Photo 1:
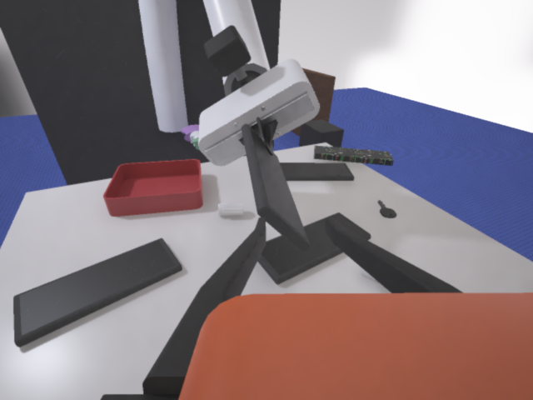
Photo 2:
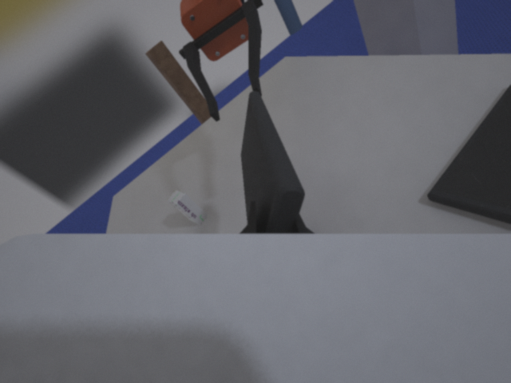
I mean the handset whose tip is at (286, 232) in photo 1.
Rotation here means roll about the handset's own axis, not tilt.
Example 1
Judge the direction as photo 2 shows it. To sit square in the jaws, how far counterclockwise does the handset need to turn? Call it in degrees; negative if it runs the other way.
9
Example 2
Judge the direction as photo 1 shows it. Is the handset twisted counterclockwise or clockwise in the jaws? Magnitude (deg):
Counterclockwise, 9°
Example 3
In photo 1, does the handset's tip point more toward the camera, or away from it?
Toward
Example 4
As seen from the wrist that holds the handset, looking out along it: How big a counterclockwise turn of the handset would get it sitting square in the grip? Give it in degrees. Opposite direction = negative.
9
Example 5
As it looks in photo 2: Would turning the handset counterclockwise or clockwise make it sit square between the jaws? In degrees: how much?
Counterclockwise, 9°
